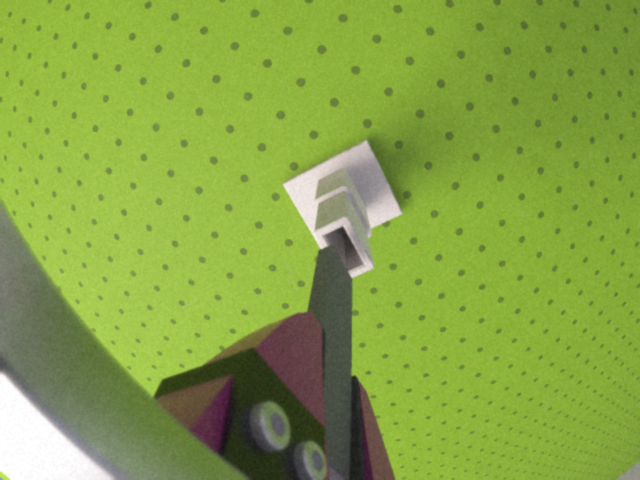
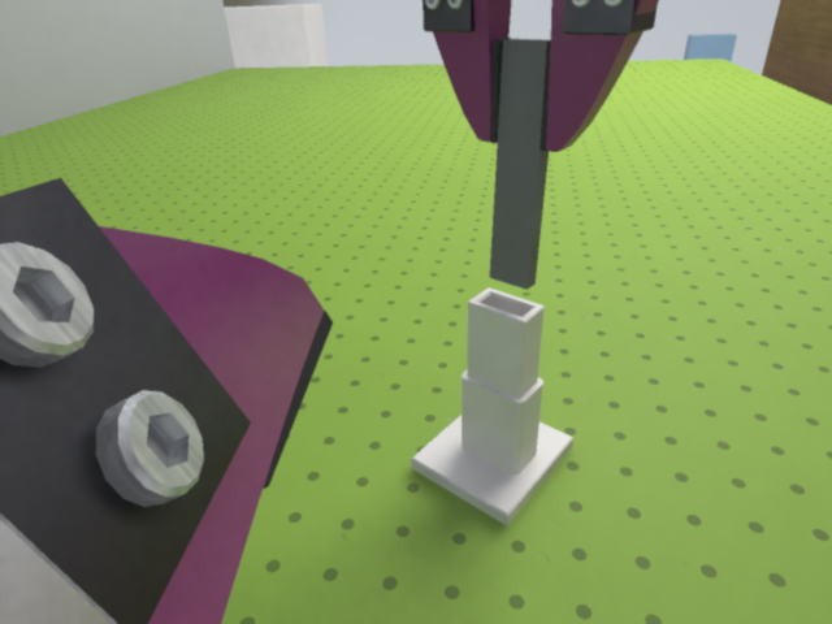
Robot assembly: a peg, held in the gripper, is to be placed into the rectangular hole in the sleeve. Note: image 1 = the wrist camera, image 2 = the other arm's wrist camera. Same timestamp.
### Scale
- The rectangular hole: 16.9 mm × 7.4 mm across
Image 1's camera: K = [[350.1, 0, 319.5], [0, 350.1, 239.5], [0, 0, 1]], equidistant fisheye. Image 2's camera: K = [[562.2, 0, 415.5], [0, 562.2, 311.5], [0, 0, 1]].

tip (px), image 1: [335, 264]
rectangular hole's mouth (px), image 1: [344, 250]
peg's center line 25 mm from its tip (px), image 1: [332, 307]
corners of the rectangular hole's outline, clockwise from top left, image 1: [324, 235], [343, 226], [364, 265], [346, 273]
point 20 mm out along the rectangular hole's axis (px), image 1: [346, 279]
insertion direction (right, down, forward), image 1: [0.04, -0.41, 0.91]
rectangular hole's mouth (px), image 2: [505, 303]
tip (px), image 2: [511, 281]
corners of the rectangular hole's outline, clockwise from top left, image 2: [478, 300], [490, 292], [532, 306], [521, 315]
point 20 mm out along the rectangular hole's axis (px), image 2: [508, 249]
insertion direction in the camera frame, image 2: [0.04, 0.86, 0.50]
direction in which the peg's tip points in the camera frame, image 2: [0.01, 0.88, 0.48]
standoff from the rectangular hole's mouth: 6.9 mm
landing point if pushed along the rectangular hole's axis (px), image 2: [511, 299]
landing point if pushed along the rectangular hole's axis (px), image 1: [335, 255]
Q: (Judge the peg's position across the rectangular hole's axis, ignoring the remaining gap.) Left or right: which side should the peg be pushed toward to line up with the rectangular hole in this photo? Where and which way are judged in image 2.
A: left
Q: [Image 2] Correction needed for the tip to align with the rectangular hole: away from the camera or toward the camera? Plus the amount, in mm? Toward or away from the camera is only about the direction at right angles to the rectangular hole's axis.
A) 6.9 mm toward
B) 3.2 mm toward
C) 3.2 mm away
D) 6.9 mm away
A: B
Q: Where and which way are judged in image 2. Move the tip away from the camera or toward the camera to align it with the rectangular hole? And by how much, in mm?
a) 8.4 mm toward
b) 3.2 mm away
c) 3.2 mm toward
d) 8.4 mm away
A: c
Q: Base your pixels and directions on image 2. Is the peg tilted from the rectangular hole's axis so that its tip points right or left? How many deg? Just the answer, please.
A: left, 1°
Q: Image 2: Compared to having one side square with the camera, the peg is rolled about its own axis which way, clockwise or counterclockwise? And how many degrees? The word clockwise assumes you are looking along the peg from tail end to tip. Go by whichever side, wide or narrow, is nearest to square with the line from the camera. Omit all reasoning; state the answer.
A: clockwise, 30°
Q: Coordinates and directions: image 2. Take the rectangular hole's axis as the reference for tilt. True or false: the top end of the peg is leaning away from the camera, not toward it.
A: True
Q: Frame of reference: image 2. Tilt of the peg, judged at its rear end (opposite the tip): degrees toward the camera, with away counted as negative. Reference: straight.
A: -2°
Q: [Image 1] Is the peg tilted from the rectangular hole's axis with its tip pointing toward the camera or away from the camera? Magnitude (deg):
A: toward, 1°
